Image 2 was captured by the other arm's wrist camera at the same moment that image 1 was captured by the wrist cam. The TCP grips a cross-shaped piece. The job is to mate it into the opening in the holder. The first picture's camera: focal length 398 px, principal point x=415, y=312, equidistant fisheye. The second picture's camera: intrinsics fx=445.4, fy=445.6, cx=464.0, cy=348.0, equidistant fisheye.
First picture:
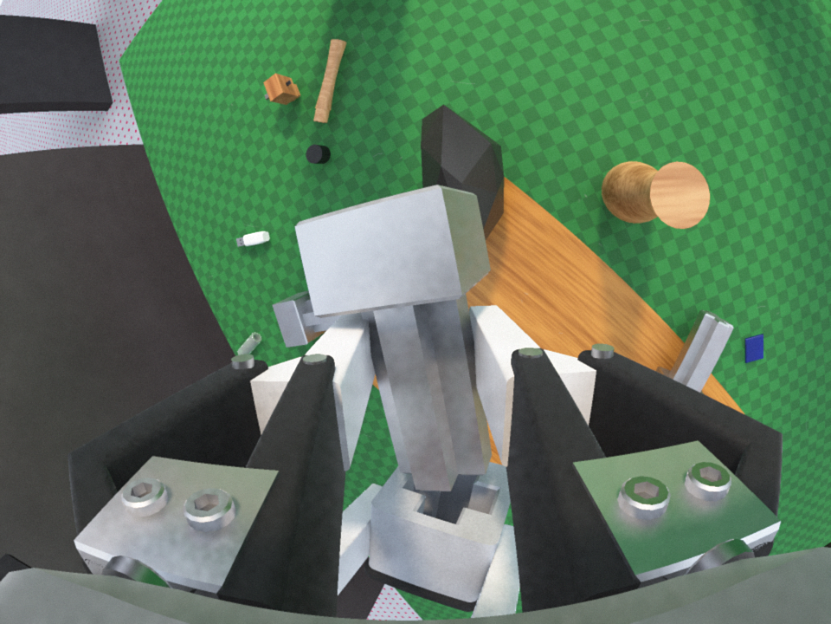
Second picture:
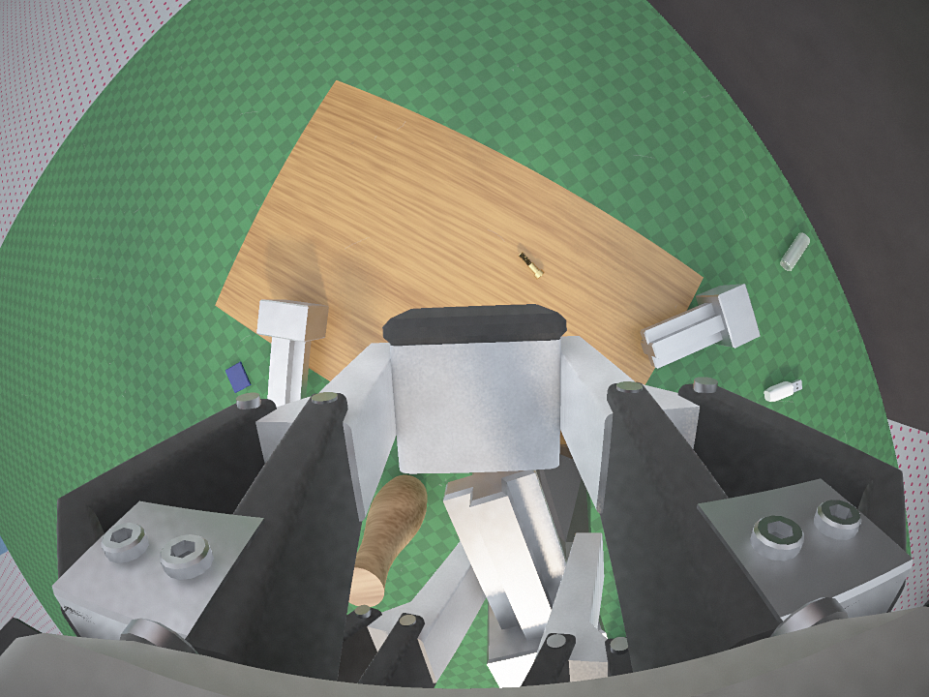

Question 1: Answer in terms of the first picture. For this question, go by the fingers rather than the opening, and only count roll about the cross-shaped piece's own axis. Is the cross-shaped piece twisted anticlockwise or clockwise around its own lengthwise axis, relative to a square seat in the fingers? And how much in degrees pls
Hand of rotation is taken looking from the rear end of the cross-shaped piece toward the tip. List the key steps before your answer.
Across its tip, its midline runs from x=410, y=466 to x=485, y=467
Square in the fingers, that would run from x=407, y=473 to x=485, y=459
So it's rolled about 20° clockwise
Answer: Clockwise, 20 degrees
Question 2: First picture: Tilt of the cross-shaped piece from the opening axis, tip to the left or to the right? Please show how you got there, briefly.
Tip at x=446, y=467
50 mm back along its center line: x=416, y=317
If it were straight, that would be at x=470, y=319
The difference has a component of 54.4 px to the left
At about 3.62 px/mm, that's 54.4 / 3.62 = 15.0 mm
Its rear end leans asin(15.0 / 50) = 17° that way, so its tip points to the right
Answer: Right
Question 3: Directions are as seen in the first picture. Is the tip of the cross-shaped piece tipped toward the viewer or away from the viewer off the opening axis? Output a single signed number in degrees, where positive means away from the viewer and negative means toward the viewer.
-3
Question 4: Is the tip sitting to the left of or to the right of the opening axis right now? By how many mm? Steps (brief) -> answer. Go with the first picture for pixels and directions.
Tip at x=446, y=467, opening at x=450, y=487
Gap along the axis ≈ 9.9 mm
Pushed straight in, it lands at x=442, y=489
Its miss has a component of 7.7 px to the left
Scale that way ≈ 2.97 px/mm
Offset = 7.7 / 2.97 = 2.6 mm
Answer: Left, 2.6 mm
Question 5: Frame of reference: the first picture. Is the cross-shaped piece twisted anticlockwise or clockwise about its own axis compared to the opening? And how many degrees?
Anticlockwise, 2 degrees
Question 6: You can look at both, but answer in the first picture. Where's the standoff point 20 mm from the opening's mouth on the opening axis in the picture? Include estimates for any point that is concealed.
x=459, y=440
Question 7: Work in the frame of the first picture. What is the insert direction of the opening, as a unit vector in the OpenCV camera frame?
[-0.09, 0.95, 0.28]
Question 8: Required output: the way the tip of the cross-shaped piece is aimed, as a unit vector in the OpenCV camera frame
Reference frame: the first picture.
[0.20, 0.96, 0.18]
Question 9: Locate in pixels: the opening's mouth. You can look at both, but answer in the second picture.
x=478, y=443
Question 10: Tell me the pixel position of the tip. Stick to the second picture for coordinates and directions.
x=487, y=476
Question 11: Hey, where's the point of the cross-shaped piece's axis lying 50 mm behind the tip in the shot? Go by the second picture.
x=534, y=596
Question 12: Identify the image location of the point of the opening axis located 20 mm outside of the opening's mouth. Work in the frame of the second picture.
x=480, y=502
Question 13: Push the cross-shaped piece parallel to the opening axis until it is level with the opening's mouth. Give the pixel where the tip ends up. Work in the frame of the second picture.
x=486, y=445
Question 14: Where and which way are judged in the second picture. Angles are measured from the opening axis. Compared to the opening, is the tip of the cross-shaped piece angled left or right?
Left.
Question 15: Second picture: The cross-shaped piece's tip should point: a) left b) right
b
